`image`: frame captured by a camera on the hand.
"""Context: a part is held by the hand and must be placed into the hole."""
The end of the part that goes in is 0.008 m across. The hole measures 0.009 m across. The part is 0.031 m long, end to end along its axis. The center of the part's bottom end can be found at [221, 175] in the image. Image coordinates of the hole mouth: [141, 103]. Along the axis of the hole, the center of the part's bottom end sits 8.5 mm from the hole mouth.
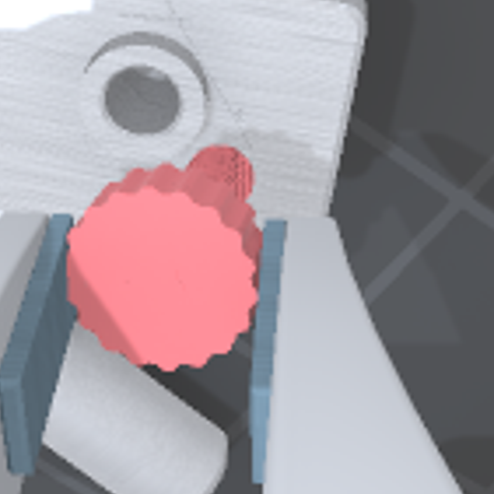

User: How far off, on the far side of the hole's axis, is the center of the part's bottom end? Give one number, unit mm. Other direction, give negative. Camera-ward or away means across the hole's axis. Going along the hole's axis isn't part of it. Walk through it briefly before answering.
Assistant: Tip at [221, 175], hole at [141, 103]
Gap along the axis ≈ 8.5 mm
Pushed straight in, it lands at [226, 141]
Its miss has a component of 19.4 px farther from the camera
Scale that way ≈ 7.4 px/mm
Offset = 19.4 / 7.4 = 2.6 mm
So: 2.6
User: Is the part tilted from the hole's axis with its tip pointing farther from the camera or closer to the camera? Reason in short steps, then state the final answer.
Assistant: If it were straight, the part would be seen about 29° from end-on
It's seen about 22° from end-on
Its rear end leans 29 - 22 = 7° closer to the camera, so its tip points farther from the camera
So: Farther
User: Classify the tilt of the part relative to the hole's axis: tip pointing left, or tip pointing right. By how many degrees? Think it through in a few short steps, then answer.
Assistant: Tip at [221, 175]
30 mm back along its center line: [161, 276]
If it were straight, that would be at [200, 322]
The difference has a component of 47.8 px left
At about 10.42 px/mm, that's 47.8 / 10.42 = 4.6 mm
Its rear end leans asin(4.6 / 30) = 9° that way, so its tip points right
So: 9° right
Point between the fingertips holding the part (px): [170, 259]
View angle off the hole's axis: 27°
